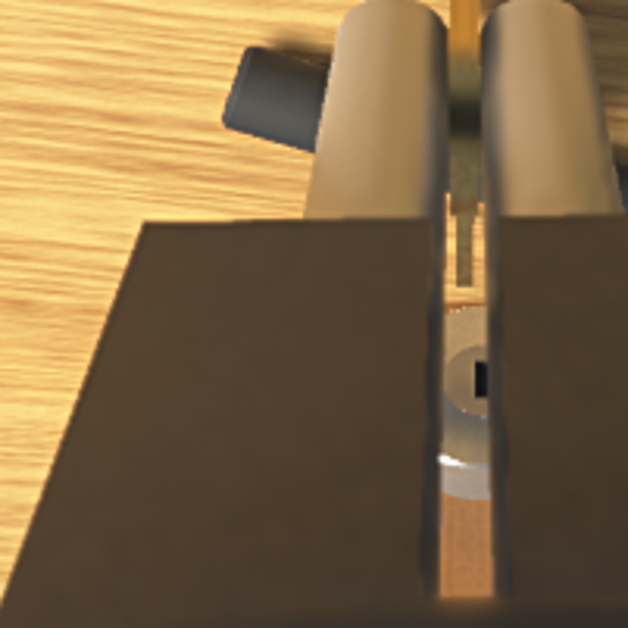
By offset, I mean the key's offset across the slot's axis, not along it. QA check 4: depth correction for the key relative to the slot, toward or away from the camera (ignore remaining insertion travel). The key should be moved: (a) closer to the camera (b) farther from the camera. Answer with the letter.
a
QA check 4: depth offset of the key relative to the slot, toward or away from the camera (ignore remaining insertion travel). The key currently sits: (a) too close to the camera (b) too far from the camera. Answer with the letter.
b
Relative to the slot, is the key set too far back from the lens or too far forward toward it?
Too far back from the lens, 2.9 mm.
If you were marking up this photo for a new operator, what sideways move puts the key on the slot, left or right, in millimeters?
Right, 2.8 mm
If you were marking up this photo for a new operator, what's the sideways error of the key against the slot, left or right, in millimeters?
Left, 2.8 mm
